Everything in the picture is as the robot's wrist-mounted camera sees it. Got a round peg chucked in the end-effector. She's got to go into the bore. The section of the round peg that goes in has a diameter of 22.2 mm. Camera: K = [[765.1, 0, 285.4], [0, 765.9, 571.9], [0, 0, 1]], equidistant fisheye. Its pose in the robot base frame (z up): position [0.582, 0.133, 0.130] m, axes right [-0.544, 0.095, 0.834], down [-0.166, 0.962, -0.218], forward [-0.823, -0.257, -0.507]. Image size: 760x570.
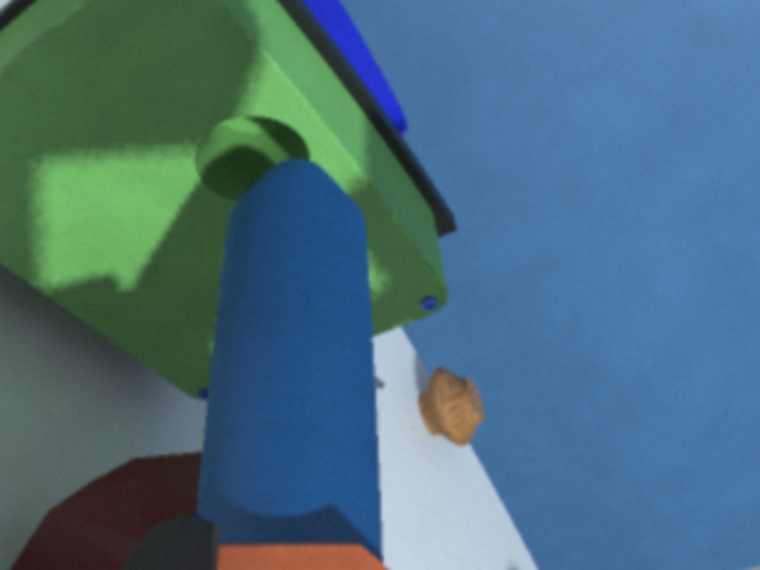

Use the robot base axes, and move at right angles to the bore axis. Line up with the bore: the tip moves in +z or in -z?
-z

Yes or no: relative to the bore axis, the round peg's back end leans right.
no

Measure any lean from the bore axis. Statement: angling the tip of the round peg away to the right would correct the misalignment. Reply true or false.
false

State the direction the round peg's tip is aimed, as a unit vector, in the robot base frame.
[-0.21, -0.98, 0.00]

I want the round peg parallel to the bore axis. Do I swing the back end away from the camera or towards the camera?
away

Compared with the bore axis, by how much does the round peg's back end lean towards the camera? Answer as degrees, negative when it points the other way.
+3

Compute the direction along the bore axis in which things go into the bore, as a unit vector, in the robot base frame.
[-0.15, -0.99, 0.00]

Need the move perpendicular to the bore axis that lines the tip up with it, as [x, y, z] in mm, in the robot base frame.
[-2.1, 0.3, -11.3]

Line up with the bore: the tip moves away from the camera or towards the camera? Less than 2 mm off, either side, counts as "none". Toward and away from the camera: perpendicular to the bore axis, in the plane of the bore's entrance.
away

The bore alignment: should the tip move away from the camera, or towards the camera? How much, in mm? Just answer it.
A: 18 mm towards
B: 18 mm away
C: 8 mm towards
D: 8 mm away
D
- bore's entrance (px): (252, 161)
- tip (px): (297, 184)
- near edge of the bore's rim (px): (251, 115)
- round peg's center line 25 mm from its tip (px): (295, 280)
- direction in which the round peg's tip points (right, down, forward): [0.02, -0.91, 0.42]
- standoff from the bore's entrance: 18 mm
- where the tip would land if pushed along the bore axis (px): (295, 128)
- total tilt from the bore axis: 4 deg
